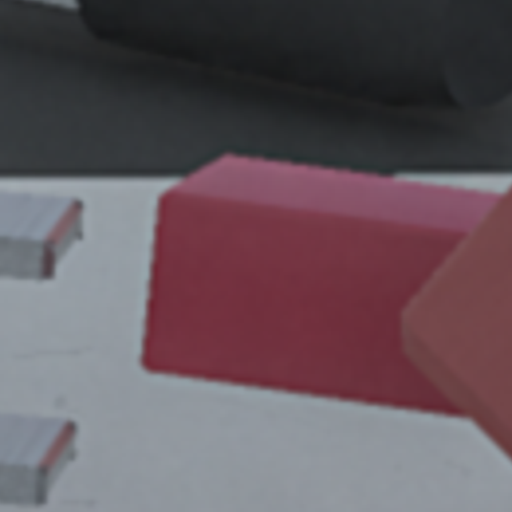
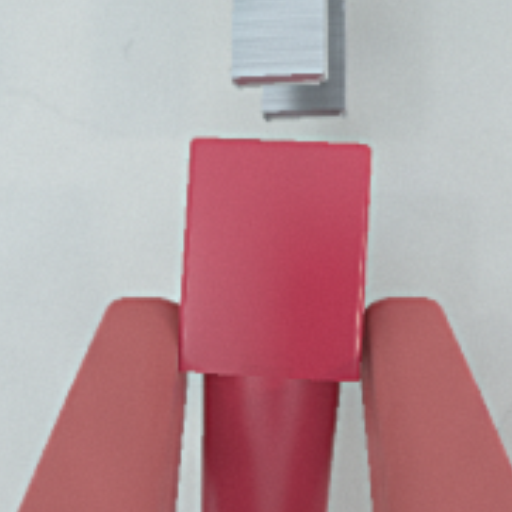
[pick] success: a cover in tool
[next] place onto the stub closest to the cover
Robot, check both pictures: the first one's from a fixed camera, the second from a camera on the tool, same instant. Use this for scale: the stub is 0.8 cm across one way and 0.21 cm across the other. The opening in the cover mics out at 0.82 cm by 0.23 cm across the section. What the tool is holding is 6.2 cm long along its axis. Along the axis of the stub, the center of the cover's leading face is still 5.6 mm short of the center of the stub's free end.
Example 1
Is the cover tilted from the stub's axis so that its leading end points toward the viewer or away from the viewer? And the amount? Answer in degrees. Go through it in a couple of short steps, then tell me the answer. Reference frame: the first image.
Leading end at (181, 261)
10 mm back along its center line: (381, 289)
If it were straight, that would be at (383, 278)
The difference has a component of 1.1 px toward the viewer
At about 2.73 px/mm, that's 1.1 / 2.73 = 0.4 mm
Its tail end leans asin(0.4 / 10) = 2° that way, so its leading end points away from the viewer
=> away, 2 deg
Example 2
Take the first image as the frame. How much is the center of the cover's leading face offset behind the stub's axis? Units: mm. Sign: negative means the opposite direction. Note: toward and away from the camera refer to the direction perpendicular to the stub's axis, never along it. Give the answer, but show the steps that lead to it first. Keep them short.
The first image: leading end at (181, 261), stub at (68, 239)
The second image: leading end at (284, 149), stub at (279, 84)
Let g be the gap along the axis, d the offset away from the first image's camera, and s the offset downward in the first image
s ≈ 0.6 mm
In the first image it looks 5.6 mm out along the axis: 0.98 g + 0.18 d = 5.6
In the second image it looks 0.5 mm across the axis (right is positive): 1.0 d - 0.07 s = 0.5
Solving: g = 5.6 mm, d = 0.5 mm
=> 0.5
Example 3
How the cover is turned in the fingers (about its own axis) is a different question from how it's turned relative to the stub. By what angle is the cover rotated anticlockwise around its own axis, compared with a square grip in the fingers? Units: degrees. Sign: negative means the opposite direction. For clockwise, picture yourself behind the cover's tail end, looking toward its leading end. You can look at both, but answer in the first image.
5
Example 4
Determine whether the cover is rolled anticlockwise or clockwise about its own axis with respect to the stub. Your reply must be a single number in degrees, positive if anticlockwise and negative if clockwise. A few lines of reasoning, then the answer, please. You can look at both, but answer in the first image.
Across its leading end, its midline runs from (171, 350) to (191, 171)
Matched to the stub, that would run from (174, 347) to (188, 173)
So it's rolled about 7° clockwise
=> -7
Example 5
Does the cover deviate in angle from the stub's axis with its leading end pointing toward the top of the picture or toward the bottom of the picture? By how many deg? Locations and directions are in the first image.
up, 3 deg
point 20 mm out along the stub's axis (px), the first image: (473, 274)
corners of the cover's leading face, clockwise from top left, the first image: (156, 190), (223, 153), (205, 328), (137, 373)
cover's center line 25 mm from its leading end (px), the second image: (267, 444)
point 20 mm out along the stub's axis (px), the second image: (276, 317)
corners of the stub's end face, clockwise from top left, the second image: (231, 83), (322, 78), (326, 85), (237, 89)
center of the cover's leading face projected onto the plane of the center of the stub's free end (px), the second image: (285, 86)
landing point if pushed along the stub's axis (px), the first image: (69, 251)
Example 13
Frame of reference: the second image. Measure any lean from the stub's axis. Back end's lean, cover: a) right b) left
b
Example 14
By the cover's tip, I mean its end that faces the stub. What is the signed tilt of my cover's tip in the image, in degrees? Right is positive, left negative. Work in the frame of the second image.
3°
